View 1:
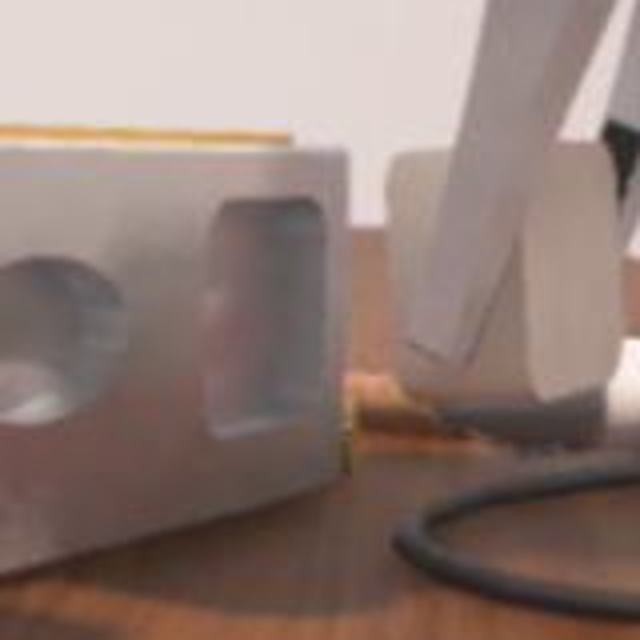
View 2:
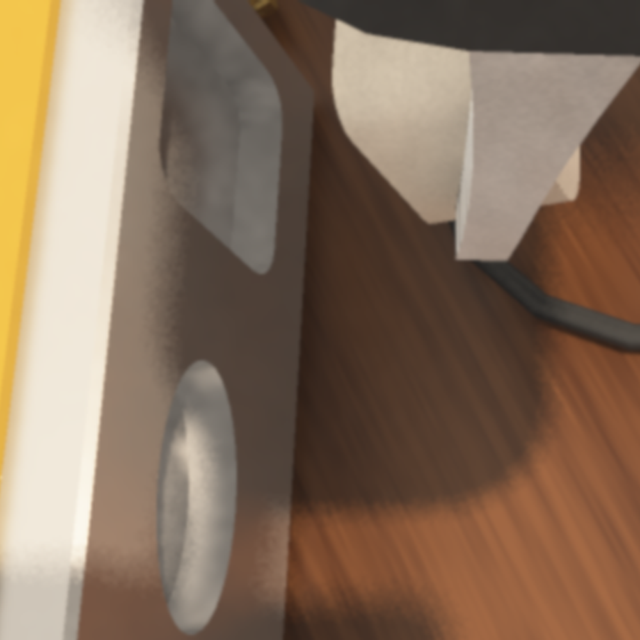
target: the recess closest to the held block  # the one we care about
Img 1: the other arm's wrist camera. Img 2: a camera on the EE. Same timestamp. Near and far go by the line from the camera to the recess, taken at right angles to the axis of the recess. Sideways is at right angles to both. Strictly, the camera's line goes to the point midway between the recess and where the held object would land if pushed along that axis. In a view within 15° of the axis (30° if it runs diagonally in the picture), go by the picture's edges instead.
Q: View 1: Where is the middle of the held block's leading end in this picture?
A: [445, 272]
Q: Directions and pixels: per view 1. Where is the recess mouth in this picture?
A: [268, 314]
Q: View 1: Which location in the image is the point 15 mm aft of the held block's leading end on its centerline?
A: [538, 267]
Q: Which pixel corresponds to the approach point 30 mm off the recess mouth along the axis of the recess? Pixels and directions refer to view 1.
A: [442, 324]
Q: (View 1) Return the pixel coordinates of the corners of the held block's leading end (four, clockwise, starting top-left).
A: [381, 151], [490, 150], [501, 379], [394, 406]
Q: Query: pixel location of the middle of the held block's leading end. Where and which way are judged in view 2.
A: [396, 66]
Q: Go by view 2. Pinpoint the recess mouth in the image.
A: [227, 131]
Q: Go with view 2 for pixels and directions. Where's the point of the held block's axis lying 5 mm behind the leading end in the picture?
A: [430, 59]
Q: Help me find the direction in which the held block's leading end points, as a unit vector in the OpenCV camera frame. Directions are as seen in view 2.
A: [-0.89, 0.06, 0.45]
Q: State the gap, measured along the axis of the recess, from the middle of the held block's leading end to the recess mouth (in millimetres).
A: 30.4
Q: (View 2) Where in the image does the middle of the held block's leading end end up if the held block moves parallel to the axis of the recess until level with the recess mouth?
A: [202, 105]
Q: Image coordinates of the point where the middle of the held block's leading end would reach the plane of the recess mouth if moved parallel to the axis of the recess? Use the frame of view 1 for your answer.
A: [269, 264]
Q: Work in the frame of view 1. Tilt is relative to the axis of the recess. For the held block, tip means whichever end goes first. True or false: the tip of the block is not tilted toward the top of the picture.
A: True
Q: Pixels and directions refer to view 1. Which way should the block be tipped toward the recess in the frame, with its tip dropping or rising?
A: rising
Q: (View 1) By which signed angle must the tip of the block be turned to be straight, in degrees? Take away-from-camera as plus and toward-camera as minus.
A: -2°
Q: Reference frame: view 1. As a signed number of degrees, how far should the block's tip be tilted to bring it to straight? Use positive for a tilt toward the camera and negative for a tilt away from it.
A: +2°
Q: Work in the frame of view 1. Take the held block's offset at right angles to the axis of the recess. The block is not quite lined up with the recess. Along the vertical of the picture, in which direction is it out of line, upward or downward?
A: Upward
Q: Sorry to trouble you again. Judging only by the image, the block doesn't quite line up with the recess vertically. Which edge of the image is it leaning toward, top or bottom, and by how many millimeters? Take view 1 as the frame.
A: Top, 7.7 mm
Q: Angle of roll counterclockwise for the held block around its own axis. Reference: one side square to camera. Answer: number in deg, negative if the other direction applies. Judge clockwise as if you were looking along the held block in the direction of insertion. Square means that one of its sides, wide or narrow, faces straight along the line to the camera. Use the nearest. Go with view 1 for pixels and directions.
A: 2
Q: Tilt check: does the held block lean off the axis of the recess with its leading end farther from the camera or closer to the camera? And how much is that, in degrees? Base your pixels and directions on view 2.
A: 5° farther
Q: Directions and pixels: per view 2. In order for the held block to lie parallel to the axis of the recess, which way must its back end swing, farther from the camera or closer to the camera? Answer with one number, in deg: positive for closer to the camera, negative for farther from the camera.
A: -5
